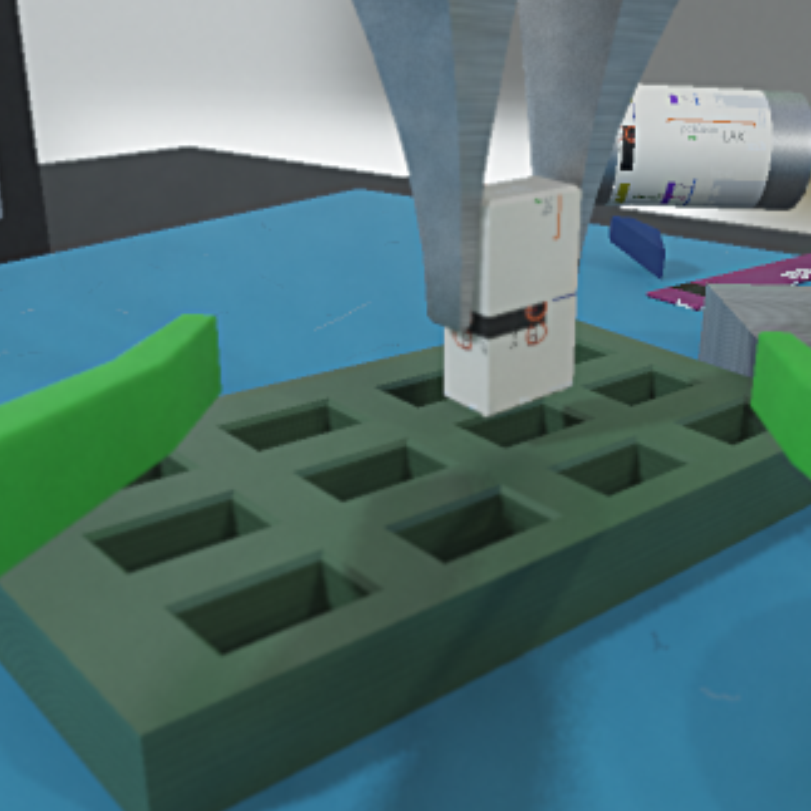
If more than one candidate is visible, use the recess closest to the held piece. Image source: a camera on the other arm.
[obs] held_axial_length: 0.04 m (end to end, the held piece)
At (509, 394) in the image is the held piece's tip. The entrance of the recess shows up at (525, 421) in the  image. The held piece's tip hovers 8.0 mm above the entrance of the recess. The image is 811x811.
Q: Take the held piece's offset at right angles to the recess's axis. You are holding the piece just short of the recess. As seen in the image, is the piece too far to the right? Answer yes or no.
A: No
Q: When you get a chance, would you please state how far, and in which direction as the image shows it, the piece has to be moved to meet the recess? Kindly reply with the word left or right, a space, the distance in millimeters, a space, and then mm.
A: right 3 mm
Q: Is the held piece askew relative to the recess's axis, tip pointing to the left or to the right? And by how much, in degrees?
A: right, 1°
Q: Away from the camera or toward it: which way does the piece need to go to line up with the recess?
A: away
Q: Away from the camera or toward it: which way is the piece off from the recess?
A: toward
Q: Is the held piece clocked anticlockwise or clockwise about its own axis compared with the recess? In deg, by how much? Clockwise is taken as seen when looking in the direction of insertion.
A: 0°
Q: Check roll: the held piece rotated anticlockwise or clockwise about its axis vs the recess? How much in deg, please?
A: 0°
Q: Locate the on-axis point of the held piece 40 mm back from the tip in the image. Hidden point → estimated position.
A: (512, 189)
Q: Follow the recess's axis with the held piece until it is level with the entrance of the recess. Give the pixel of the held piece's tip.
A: (508, 432)
